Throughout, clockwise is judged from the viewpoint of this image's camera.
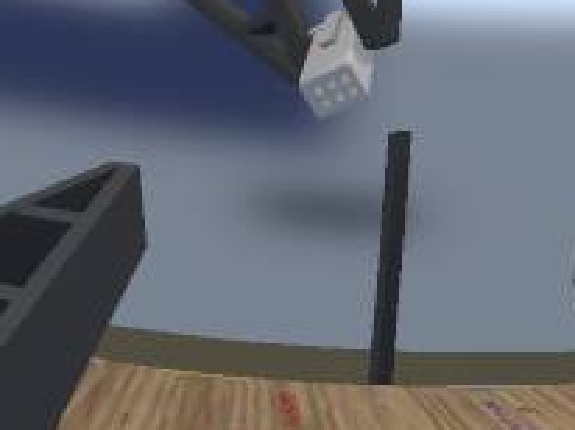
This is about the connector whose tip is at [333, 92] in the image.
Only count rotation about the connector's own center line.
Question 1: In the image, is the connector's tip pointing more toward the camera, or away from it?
toward
